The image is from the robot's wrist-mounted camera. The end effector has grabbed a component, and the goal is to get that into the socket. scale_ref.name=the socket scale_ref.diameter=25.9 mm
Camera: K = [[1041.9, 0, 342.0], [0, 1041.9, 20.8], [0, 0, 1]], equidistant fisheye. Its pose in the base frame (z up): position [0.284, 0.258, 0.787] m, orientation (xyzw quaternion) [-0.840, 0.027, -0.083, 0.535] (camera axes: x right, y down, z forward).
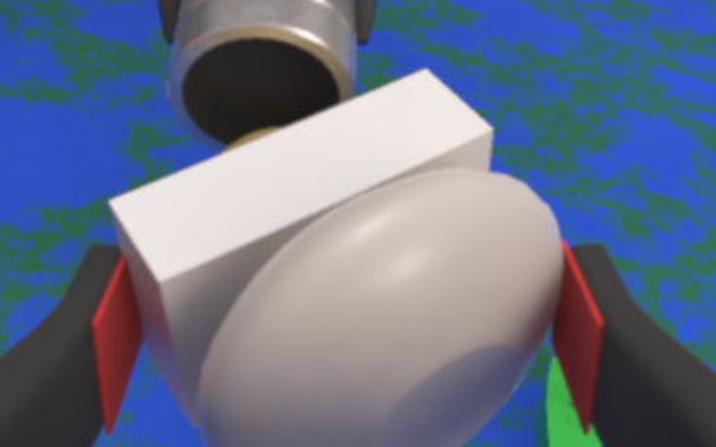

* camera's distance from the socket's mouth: 16.9 cm
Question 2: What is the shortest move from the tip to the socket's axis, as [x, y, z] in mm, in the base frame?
[-0.7, -1.9, 7.4]
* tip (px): (256, 182)
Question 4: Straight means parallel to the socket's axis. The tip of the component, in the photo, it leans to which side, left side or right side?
left
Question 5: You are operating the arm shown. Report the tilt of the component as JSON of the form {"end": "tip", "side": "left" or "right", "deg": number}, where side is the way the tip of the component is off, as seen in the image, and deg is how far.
{"end": "tip", "side": "left", "deg": 31}
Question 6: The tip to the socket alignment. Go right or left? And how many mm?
0.5 mm left
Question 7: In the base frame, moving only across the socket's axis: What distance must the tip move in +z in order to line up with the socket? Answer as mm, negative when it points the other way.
+7.4
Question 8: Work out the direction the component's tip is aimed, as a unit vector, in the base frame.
[-0.43, 0.90, 0.10]
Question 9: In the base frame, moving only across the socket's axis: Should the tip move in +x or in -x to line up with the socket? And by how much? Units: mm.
0.7 mm -x
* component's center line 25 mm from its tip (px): (339, 284)
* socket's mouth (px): (260, 97)
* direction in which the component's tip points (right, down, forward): [-0.53, -0.49, 0.69]
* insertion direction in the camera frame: [0.00, -0.64, 0.77]
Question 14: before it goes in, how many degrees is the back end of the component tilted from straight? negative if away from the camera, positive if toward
+8°
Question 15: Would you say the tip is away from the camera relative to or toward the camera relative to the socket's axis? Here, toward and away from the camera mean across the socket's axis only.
away
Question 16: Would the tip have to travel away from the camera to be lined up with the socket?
no
